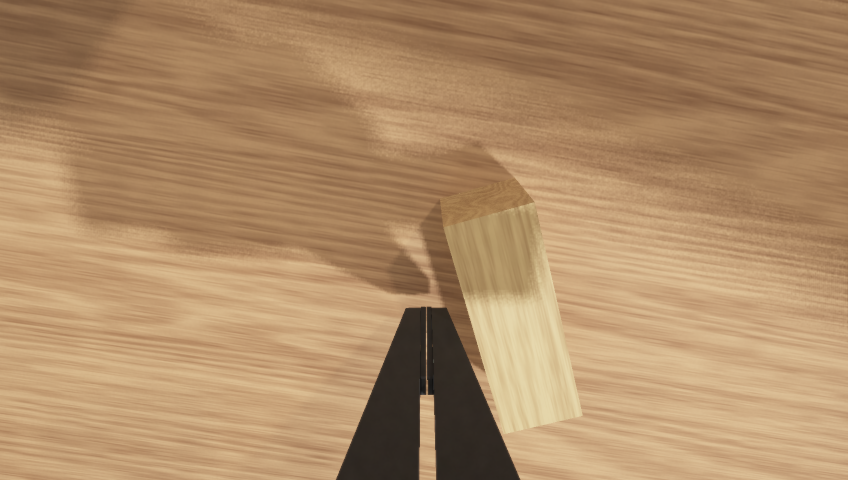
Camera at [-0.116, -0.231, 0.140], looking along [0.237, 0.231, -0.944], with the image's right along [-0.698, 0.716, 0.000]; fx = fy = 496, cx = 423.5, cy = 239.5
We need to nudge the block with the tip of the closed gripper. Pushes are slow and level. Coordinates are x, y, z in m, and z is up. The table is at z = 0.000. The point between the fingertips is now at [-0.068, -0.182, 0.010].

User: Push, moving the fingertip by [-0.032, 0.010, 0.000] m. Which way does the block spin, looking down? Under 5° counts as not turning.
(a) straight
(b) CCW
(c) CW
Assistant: c
